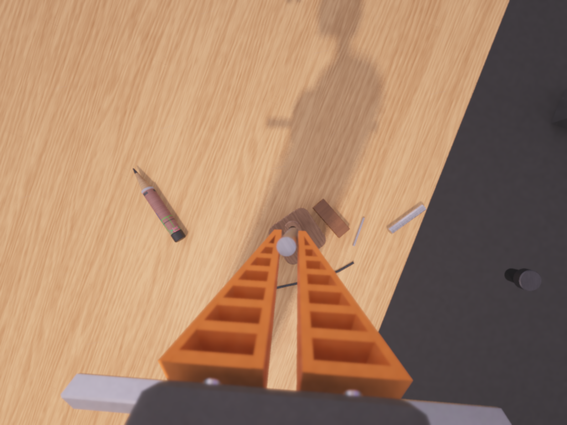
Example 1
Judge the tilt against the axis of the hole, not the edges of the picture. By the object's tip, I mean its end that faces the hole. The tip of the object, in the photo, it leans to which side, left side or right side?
right
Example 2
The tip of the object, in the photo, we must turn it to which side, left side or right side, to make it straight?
left
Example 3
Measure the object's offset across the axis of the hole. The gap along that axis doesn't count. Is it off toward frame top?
Yes
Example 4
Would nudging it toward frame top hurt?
Yes
